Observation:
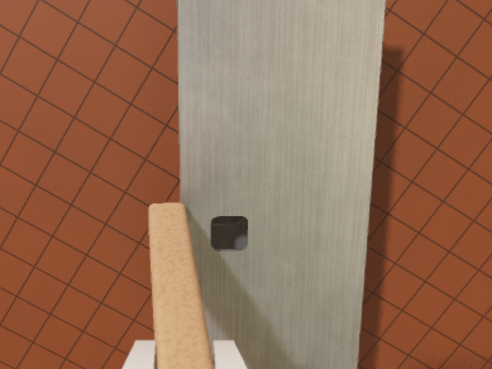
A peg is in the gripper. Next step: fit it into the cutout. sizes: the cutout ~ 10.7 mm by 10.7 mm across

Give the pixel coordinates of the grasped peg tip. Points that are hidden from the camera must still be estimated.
[167, 219]
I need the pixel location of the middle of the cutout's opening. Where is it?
[229, 233]
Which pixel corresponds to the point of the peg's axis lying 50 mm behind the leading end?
[176, 306]
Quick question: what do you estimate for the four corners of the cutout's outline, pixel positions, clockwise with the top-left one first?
[210, 216], [248, 215], [247, 250], [210, 251]
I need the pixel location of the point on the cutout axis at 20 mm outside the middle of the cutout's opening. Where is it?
[234, 260]
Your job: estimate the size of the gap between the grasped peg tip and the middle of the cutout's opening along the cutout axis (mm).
2.3 mm
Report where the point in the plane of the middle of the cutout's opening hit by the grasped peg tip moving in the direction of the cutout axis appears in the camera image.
[167, 217]
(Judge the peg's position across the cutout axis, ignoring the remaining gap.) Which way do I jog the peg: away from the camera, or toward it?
away
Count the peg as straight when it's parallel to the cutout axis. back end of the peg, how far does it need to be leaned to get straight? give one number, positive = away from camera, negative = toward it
-3°
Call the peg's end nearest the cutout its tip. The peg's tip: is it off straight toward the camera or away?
Toward, by 3°.
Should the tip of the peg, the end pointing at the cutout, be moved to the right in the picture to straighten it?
Yes
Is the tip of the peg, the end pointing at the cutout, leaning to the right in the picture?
No
